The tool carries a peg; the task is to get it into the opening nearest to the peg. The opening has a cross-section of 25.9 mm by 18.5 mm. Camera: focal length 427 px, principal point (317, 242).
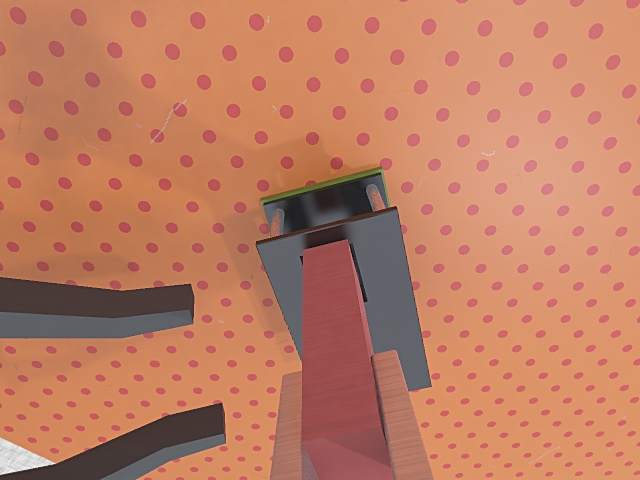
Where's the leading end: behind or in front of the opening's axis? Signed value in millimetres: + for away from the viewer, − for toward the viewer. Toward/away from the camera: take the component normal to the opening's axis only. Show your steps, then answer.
Leading end at (333, 271), opening at (334, 279)
Gap along the axis ≈ 1.8 mm
Pushed straight in, it lands at (332, 268)
Its miss has a component of 11.3 px toward the viewer
Scale that way ≈ 2.17 px/mm
Offset = 11.3 / 2.17 = 5.2 mm
Answer: -5.2
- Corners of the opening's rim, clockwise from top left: (302, 257), (350, 246), (365, 300), (320, 310)
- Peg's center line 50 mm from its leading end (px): (343, 370)
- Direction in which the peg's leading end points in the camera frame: [-0.03, -0.49, 0.87]
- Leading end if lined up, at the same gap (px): (335, 282)
